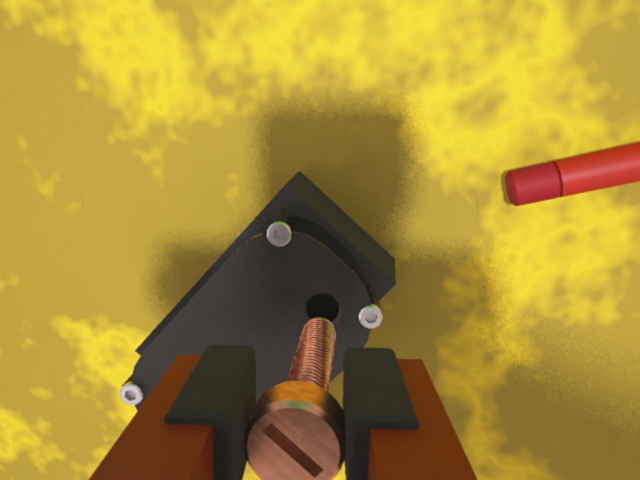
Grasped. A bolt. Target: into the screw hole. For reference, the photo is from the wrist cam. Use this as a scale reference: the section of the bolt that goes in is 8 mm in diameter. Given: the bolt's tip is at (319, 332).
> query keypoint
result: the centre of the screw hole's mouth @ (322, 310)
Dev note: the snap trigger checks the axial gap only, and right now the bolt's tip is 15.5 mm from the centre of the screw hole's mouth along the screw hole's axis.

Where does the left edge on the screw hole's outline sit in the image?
(306, 309)

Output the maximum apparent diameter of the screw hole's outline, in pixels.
33

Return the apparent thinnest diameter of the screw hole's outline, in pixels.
31

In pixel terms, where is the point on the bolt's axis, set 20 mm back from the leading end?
(310, 372)

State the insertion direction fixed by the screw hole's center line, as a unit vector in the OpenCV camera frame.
[0.02, -0.18, 0.98]

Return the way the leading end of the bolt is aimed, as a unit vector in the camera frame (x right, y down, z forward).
[0.10, -0.18, 0.98]

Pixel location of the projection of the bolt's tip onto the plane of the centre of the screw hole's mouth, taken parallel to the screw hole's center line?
(320, 310)

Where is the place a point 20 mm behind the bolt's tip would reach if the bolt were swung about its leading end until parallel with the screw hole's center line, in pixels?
(318, 371)

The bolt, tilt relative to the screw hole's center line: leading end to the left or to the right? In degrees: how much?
4.4 degrees right

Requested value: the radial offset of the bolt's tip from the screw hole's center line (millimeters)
0.6
